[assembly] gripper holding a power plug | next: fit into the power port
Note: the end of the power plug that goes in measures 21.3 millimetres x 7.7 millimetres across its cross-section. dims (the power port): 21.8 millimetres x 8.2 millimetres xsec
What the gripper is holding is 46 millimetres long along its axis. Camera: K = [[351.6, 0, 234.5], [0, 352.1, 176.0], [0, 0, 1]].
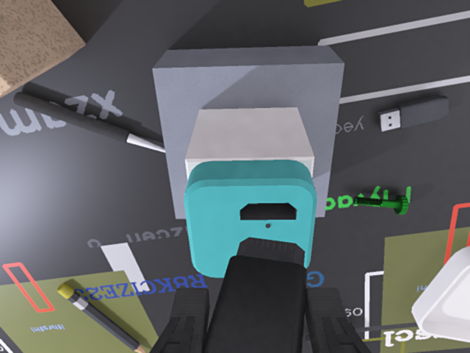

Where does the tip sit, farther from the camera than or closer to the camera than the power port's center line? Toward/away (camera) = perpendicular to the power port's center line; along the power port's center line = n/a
Closer

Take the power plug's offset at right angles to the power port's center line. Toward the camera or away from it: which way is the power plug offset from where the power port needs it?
Toward

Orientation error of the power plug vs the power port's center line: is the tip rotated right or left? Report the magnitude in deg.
12 degrees right

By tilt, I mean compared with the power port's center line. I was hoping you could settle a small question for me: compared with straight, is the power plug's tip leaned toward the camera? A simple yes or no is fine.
Yes

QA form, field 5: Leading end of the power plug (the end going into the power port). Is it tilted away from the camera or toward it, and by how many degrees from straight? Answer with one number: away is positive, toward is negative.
-2°
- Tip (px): [271, 247]
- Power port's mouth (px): [268, 211]
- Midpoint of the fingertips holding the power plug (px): [256, 297]
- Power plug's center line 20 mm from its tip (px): [262, 299]
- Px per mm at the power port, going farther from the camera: 2.1
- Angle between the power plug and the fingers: 15 degrees
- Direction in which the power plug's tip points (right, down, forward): [0.22, -0.57, 0.80]
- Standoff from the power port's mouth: 22.0 mm
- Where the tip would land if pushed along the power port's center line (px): [268, 207]
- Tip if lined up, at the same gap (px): [272, 252]
